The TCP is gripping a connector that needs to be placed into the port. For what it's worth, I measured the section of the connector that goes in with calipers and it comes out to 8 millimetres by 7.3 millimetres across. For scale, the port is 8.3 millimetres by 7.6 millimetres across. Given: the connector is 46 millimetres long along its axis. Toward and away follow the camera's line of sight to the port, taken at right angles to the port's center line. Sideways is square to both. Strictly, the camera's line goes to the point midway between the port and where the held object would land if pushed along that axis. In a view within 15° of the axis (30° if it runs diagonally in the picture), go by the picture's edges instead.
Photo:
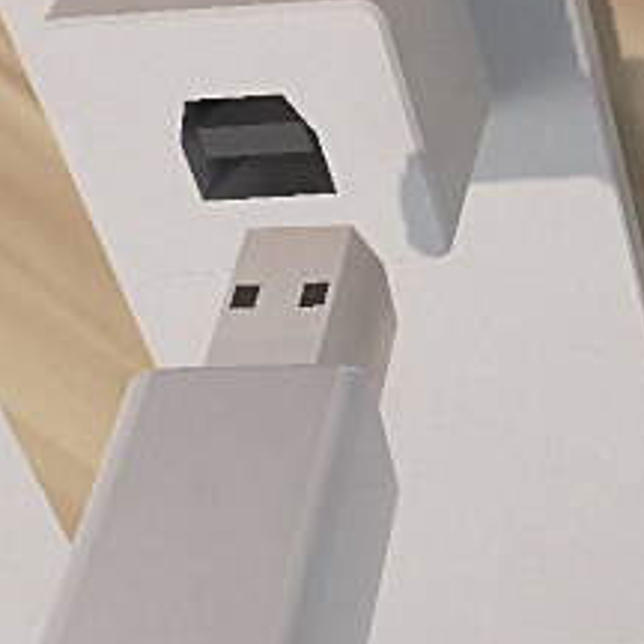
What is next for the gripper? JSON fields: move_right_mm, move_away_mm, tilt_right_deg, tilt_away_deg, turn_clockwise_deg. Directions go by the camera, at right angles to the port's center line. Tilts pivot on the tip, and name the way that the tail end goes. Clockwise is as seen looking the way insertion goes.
{"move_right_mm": -5.5, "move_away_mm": 3.3, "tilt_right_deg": -2, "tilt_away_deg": 0, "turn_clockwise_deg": -5}
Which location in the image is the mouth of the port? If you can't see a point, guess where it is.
(251, 148)
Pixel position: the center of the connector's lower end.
(313, 274)
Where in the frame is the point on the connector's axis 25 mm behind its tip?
(213, 638)
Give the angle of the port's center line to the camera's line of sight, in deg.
41 degrees
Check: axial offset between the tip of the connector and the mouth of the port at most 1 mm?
No
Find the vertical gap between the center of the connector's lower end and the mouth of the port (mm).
11.8 mm
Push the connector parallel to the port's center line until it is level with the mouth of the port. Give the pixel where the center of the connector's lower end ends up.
(359, 141)
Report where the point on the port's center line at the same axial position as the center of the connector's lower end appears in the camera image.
(198, 281)
